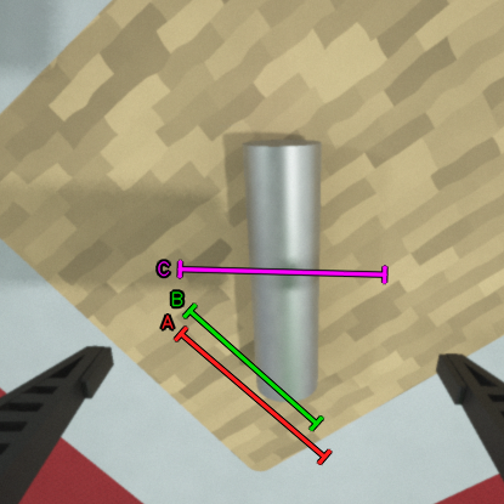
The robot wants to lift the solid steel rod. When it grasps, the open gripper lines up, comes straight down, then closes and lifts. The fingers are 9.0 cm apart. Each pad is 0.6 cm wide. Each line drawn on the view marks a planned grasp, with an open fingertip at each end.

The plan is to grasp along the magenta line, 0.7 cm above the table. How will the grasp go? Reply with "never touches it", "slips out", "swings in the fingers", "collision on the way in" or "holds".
holds
